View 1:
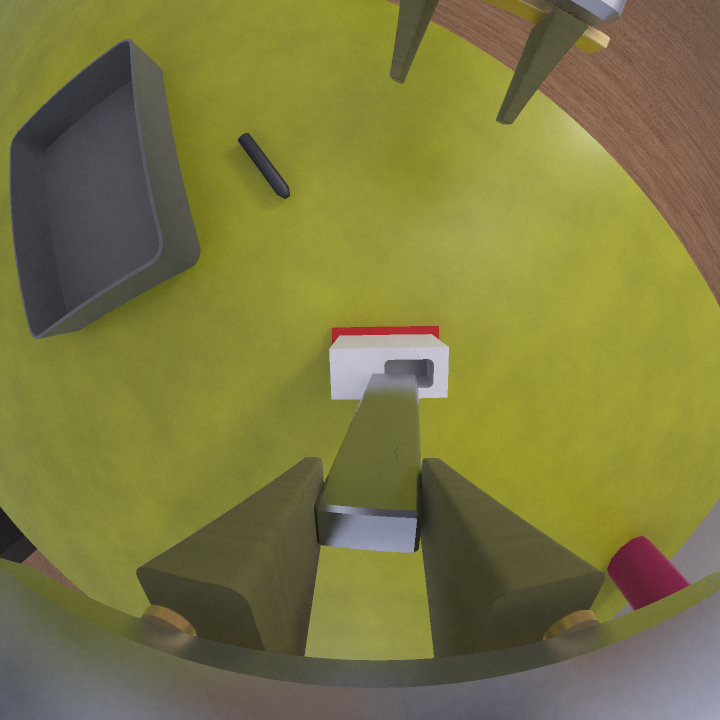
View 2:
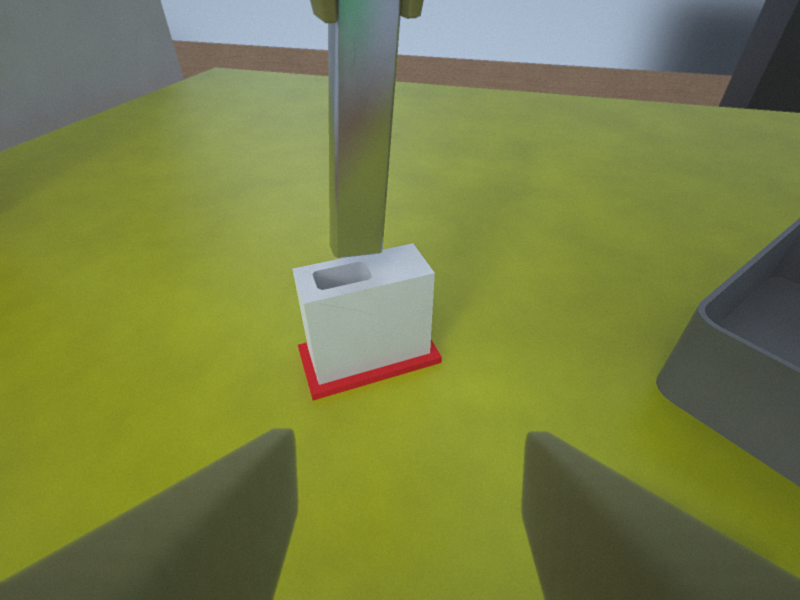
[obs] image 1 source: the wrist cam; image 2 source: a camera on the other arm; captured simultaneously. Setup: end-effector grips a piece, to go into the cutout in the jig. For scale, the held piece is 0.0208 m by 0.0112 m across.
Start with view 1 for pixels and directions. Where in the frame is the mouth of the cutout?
[409, 374]
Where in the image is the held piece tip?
[394, 385]
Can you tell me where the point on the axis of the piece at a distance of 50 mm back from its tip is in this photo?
[386, 430]
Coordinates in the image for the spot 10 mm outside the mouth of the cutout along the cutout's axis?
[411, 379]
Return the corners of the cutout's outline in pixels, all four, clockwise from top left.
[384, 359], [434, 359], [433, 387], [384, 388]
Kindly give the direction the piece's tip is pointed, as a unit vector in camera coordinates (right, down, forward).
[0.13, -0.21, 0.97]
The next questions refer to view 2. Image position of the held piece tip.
[355, 250]
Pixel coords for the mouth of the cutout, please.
[342, 275]
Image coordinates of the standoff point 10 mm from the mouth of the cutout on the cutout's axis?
[339, 255]
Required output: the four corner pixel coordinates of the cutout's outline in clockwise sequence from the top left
[311, 271], [363, 260], [373, 278], [318, 291]
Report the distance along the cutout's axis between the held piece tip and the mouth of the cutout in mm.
9.0 mm
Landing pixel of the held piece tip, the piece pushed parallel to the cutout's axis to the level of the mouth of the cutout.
[357, 267]
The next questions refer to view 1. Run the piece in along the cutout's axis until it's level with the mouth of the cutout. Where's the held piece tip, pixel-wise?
[393, 380]
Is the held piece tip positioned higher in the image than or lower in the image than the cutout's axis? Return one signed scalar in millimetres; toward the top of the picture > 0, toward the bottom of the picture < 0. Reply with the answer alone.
-3.2
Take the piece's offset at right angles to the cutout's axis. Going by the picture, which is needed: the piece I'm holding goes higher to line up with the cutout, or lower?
higher
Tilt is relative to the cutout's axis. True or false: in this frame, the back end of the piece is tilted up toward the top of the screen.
False
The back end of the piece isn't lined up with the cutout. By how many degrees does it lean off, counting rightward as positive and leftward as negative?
-6°
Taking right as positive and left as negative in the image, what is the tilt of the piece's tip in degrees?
6°
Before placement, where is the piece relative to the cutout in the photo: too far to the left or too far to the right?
It's too far to the left.
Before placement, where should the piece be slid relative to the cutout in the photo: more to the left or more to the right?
It should be slid more to the right.
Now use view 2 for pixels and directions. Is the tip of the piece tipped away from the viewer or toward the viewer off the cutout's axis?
toward
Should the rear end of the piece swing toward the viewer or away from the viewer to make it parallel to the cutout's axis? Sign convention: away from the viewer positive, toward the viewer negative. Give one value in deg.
-3
